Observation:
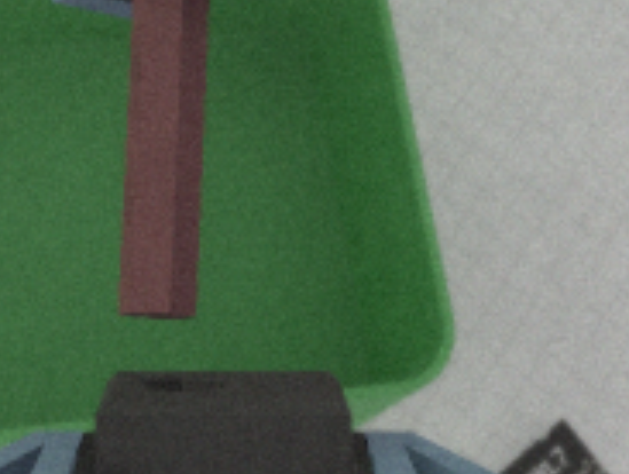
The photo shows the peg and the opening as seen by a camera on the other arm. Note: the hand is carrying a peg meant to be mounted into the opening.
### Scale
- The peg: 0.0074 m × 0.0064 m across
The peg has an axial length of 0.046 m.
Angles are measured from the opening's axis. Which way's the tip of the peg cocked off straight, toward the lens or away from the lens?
Toward

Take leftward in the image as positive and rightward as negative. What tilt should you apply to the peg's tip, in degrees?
-3°

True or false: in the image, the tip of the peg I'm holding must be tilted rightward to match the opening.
True

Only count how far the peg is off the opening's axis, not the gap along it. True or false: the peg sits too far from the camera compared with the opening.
False

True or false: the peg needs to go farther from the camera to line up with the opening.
True

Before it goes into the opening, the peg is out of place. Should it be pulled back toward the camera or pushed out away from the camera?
Pushed out

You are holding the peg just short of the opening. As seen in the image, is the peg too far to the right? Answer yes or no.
No

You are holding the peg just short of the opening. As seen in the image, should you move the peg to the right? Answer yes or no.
Yes
